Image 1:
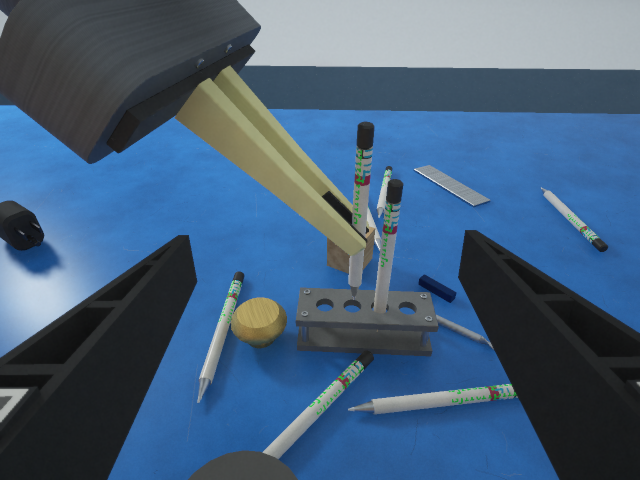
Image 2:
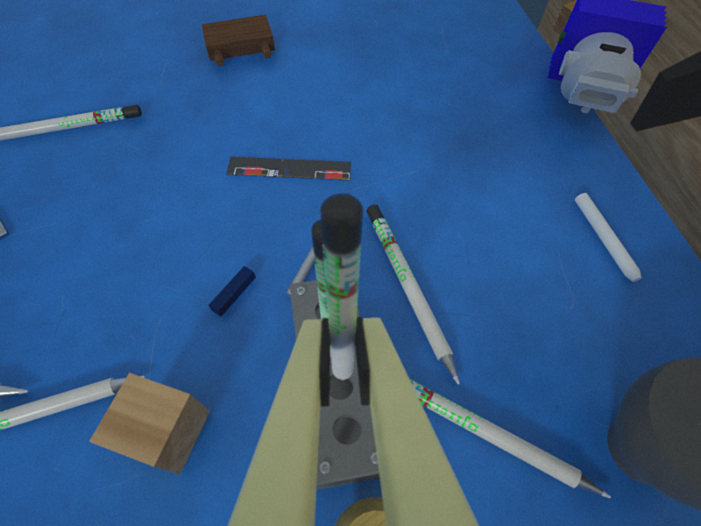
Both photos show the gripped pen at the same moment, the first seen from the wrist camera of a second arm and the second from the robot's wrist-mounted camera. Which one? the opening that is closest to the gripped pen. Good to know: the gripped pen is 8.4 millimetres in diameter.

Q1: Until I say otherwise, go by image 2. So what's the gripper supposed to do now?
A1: Shift the gripped pen 0.001 m left. Then push it straight in.
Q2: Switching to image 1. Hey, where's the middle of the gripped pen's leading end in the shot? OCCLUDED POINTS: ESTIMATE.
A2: x=353, y=299
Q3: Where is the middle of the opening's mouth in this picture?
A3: x=352, y=305
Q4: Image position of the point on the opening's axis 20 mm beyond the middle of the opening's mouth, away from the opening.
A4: x=353, y=283
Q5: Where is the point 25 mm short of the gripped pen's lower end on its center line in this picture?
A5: x=355, y=270
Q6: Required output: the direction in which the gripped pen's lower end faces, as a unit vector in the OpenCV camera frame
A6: [0.00, 0.81, 0.58]
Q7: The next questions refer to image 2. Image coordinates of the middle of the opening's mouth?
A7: x=339, y=385
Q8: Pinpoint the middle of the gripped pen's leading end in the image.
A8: x=342, y=379
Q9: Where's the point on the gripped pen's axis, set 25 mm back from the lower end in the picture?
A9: x=342, y=361
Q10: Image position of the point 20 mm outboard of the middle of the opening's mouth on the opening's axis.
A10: x=339, y=372
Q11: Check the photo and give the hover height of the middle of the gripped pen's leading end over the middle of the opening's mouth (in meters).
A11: 0.007
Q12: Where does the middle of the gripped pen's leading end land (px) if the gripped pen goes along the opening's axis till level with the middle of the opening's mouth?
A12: x=342, y=384
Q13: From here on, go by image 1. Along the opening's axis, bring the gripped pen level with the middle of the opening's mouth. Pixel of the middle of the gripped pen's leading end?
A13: x=353, y=307
